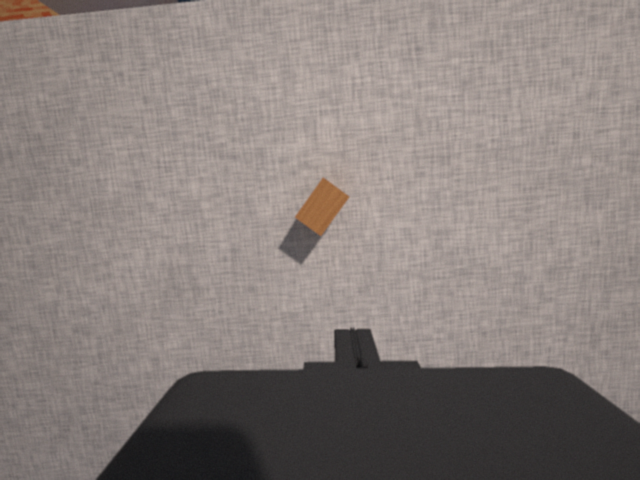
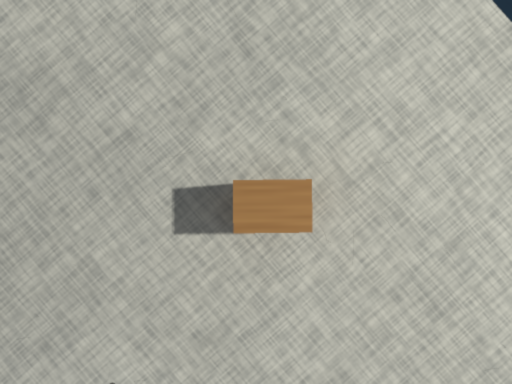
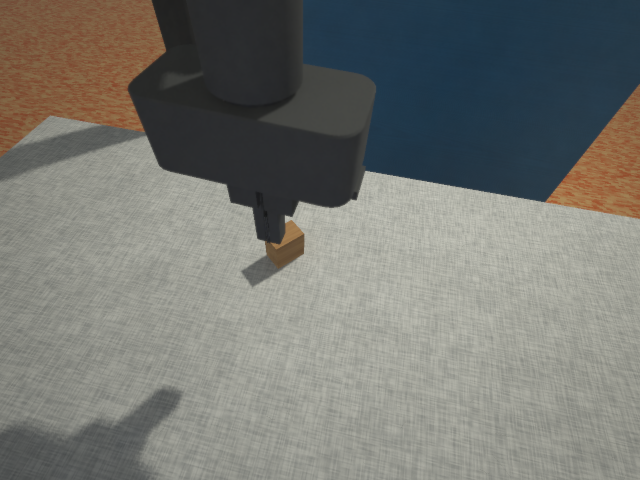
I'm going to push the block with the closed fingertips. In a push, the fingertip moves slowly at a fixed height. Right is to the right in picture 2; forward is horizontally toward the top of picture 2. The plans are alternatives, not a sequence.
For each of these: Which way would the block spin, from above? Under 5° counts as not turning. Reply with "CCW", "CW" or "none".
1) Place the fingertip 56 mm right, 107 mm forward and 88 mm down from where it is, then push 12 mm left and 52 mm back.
CW
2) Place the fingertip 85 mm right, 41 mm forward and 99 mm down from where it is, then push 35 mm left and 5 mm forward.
none
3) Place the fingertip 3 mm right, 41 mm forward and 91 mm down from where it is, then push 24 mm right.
CCW
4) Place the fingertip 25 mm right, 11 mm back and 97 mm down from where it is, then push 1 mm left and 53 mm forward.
CW
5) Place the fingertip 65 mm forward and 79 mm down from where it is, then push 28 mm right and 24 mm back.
CCW
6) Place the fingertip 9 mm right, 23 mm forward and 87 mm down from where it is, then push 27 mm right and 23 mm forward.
CW
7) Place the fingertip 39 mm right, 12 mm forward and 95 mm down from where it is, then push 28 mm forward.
none
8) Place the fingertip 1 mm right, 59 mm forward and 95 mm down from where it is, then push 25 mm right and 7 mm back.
none
